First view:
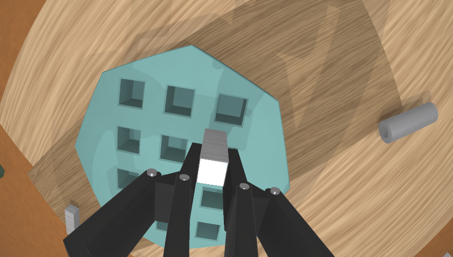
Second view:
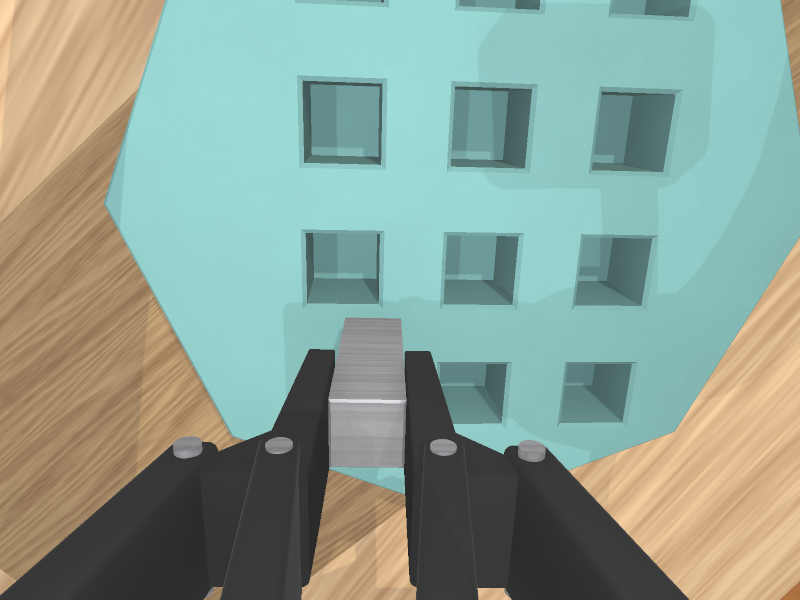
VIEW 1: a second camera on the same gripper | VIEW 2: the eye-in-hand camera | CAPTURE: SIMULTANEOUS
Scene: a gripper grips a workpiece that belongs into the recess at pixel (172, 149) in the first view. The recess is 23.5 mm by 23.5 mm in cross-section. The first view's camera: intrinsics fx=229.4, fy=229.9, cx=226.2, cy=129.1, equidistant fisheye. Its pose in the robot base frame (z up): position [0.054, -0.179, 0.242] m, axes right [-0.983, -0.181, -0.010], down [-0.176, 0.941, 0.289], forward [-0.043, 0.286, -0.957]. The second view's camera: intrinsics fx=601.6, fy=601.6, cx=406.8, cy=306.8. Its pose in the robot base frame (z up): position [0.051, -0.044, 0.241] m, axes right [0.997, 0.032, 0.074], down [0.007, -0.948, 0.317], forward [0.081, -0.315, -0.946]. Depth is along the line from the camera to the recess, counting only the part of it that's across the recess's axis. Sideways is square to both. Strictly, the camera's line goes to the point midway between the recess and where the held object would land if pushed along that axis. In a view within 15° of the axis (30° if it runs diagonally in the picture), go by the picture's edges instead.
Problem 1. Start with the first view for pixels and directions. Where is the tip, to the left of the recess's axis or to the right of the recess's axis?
Right
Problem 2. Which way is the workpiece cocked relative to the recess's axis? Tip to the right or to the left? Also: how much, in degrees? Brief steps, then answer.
Tip at (214, 139)
50 mm back along its center line: (212, 167)
If it were straight, that would be at (209, 166)
The difference has a component of 3.6 px to the right
At about 1.59 px/mm, that's 3.6 / 1.59 = 2.3 mm
Its tail end leans asin(2.3 / 50) = 3° that way, so its tip points to the left
Answer: Left, 3 deg
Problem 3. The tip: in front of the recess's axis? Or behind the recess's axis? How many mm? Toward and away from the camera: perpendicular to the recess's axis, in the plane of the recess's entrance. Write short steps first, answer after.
The first view: tip at (214, 139), recess at (172, 149)
The second view: tip at (372, 343), recess at (481, 272)
Let g be the gap along the axis, d the offset away from the first view's camera, and s the offset to the right in the first view
s ≈ 29.4 mm
In the first view it looks -25.0 mm out along the axis: 0.44 g + 0.89 d - 0.14 s = -25.0
In the second view it looks -1.9 mm out along the axis: 0.32 g - 0.58 d - 0.75 s = -1.9
Solving: g = 10.8 mm, d = -28.8 mm
Answer: In front, 28.8 mm
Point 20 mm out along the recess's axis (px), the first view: (167, 158)
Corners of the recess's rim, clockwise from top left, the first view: (161, 135), (186, 140), (183, 163), (159, 158)
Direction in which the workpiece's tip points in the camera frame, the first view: [-0.03, -0.31, 0.95]
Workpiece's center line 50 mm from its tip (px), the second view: (367, 419)
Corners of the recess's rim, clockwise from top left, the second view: (447, 236), (519, 237), (513, 306), (443, 305)
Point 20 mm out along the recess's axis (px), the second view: (494, 289)
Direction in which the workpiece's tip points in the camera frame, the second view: [-0.03, -0.31, 0.95]
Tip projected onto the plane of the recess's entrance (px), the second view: (372, 331)
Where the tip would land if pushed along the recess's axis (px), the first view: (214, 135)
